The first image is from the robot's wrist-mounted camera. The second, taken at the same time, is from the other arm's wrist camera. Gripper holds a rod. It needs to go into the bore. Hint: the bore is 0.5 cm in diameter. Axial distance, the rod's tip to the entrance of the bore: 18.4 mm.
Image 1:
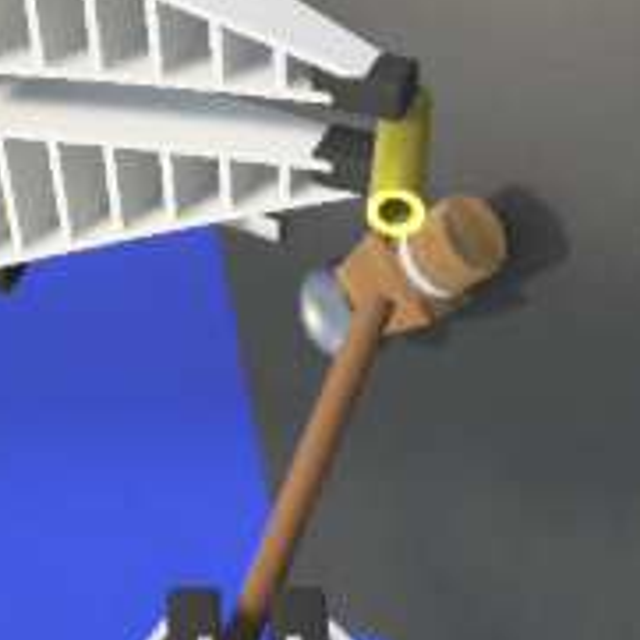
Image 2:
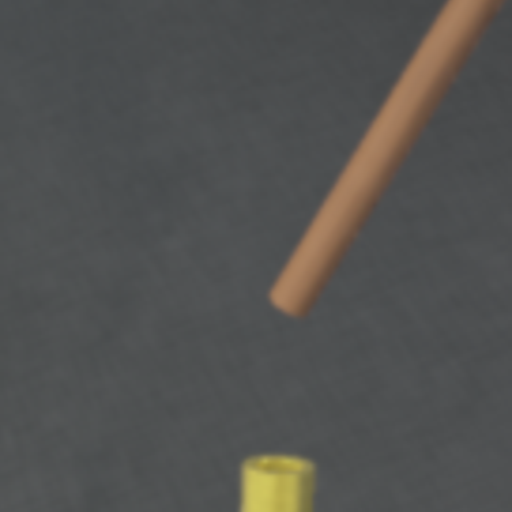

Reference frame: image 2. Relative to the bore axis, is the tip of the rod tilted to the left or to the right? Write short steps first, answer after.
Tip at (289, 304)
30 mm back along its center line: (430, 74)
If it were straight, that would be at (298, 28)
The difference has a component of 131.2 px to the right
At about 9.71 px/mm, that's 131.2 / 9.71 = 13.5 mm
Its rear end leans asin(13.5 / 30) = 27° that way, so its tip points to the left
Answer: Left
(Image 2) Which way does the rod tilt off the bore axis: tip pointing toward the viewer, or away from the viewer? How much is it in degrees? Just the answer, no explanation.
16° away
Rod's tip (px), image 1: (378, 299)
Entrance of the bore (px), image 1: (395, 212)
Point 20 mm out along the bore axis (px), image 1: (385, 305)
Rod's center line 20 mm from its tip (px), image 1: (323, 435)
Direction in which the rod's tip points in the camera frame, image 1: [0.38, -0.92, 0.08]
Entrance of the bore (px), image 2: (278, 465)
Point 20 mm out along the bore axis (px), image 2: (285, 288)
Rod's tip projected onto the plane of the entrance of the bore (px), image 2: (282, 467)
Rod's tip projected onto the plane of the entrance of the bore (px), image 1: (388, 214)
